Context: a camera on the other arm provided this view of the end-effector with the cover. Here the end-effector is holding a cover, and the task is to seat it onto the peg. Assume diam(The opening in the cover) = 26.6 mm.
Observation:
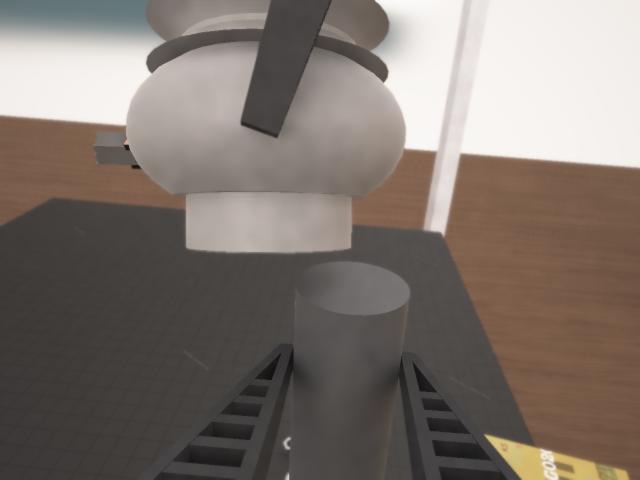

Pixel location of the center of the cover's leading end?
(270, 247)

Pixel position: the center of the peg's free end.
(352, 285)

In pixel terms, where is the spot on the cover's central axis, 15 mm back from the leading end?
(270, 178)

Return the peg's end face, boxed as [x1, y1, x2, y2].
[295, 261, 409, 315]

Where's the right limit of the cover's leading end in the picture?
(350, 248)

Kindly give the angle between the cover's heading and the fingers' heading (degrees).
18

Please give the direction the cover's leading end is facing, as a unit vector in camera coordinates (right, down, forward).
[-0.01, 1.00, 0.04]

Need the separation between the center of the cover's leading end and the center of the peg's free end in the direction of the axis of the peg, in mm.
7.6

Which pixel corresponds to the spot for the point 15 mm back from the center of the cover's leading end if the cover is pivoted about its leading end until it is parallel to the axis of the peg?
(271, 181)

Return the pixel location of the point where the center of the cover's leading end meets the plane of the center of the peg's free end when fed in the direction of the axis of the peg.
(269, 278)

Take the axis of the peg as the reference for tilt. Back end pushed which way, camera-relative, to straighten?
Toward the camera.

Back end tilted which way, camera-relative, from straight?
Away from the camera.

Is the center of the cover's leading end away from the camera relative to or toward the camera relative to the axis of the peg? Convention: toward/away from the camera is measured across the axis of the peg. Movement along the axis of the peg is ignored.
Away

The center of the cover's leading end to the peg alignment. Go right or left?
Right
